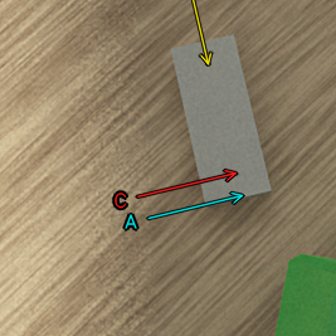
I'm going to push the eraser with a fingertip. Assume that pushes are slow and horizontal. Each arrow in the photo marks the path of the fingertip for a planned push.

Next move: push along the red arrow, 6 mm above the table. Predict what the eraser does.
It slides, and turns counterclockwise by about 25° (seen from above).
